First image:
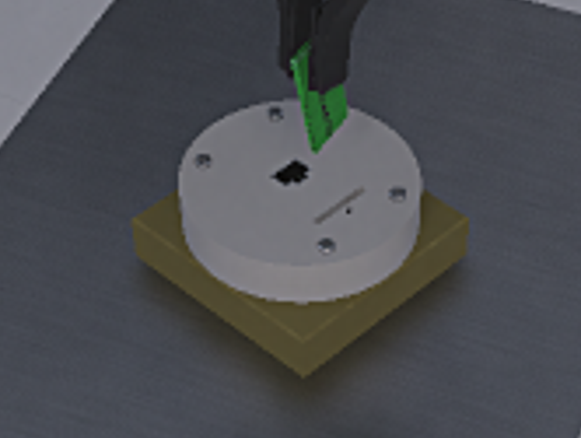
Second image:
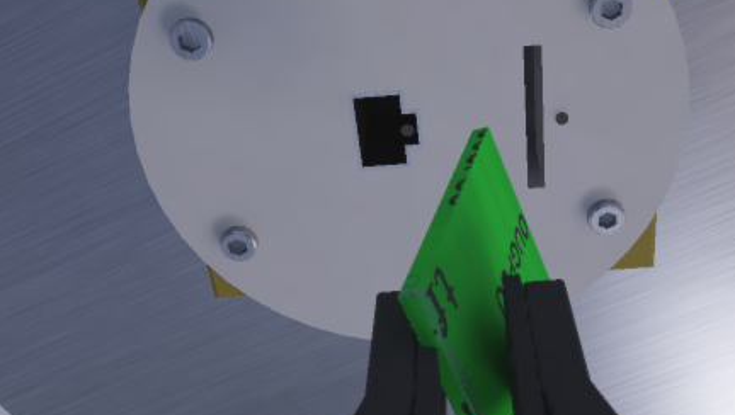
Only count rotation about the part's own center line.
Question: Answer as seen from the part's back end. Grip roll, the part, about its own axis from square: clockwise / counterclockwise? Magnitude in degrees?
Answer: Counterclockwise, 17 degrees
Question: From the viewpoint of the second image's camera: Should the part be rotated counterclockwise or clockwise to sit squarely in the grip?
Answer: Clockwise
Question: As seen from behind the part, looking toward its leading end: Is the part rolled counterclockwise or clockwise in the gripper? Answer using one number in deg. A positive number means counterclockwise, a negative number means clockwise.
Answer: +17
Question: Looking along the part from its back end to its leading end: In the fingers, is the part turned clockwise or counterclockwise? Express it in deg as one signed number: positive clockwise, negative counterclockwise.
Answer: -17
